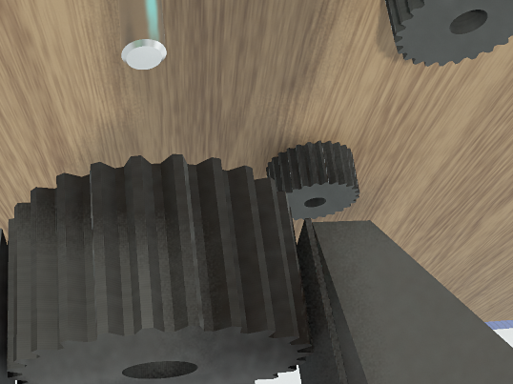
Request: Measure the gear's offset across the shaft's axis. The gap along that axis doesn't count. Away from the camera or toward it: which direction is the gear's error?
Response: Toward the camera.
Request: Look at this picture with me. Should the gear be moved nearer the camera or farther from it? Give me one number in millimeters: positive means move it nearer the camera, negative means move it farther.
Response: -13.0 mm
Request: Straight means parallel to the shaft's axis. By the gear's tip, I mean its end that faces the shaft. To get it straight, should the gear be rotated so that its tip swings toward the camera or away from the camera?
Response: Toward the camera
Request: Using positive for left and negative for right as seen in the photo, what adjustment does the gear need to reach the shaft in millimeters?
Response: -1.2 mm
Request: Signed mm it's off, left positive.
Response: 1.2 mm
